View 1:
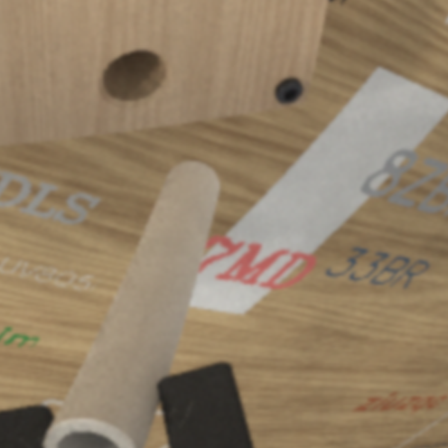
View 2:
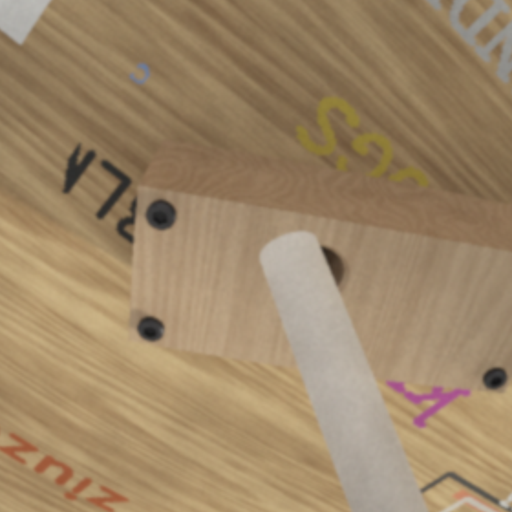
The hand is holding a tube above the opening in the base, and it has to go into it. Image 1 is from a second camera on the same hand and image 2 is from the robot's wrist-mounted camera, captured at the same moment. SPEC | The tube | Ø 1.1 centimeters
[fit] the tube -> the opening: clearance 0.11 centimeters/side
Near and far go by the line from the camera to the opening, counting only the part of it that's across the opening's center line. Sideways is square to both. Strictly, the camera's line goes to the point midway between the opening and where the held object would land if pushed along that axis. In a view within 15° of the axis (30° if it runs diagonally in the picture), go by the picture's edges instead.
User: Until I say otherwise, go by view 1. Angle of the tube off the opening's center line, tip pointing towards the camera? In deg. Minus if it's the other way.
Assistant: -31
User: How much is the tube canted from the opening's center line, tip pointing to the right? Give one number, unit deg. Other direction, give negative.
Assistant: +15
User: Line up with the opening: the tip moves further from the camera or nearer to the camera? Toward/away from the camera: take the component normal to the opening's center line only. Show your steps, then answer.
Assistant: View 1: tip at [192, 186], opening at [136, 80]
View 2: tip at [288, 249], opening at [314, 274]
Let g be the gap along the axis, d the offset away from view 1's camera, and s the offset to the right in view 1
s ≈ 3.7 mm
In view 1 it looks 23.9 mm out along the axis: 0.68 g + 0.74 d - 0.01 s = 23.9
In view 2 it looks -4.8 mm out along the axis: 0.55 g - 0.84 d + 0.04 s = -4.8
Solving: g = 16.8 mm, d = 16.9 mm
So: Nearer
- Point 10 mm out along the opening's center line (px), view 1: [147, 113]
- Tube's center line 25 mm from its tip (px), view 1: [172, 247]
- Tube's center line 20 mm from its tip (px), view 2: [326, 347]
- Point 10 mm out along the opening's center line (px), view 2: [316, 300]
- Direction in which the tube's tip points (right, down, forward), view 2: [-0.32, -0.81, 0.49]
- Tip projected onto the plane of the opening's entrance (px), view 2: [288, 207]
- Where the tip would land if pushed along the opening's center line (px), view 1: [171, 128]
